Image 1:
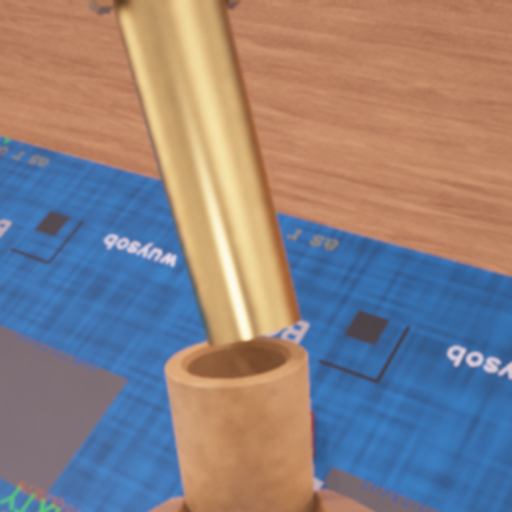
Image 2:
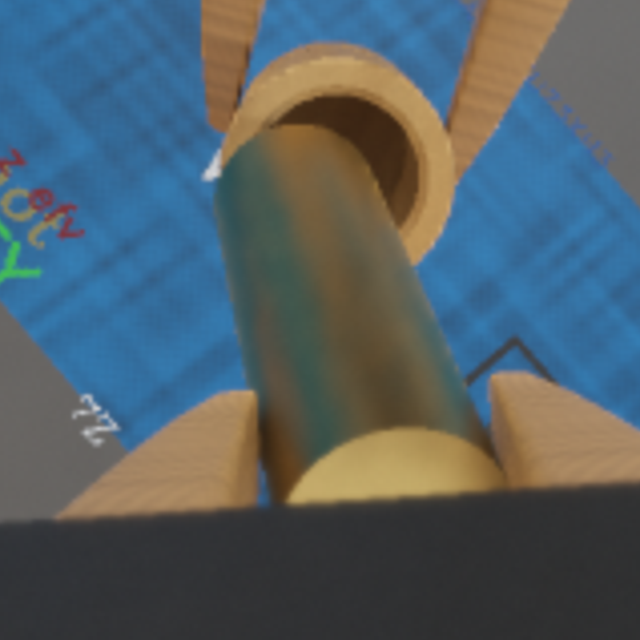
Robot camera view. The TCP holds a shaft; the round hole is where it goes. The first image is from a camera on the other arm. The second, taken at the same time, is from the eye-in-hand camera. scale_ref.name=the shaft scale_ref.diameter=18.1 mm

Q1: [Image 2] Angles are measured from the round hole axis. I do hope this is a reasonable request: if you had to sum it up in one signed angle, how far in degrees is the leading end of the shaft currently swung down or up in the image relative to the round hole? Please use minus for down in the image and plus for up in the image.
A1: +13°

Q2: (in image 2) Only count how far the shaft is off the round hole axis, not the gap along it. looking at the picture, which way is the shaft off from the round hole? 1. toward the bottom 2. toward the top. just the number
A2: 1

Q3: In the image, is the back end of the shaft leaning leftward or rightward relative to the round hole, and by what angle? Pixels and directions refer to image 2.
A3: Rightward, 6°

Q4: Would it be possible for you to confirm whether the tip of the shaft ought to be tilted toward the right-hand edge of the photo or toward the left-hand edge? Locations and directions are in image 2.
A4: It ought to be tilted toward the right-hand edge.

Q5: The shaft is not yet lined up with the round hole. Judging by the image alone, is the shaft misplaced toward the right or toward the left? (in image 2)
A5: Toward the left
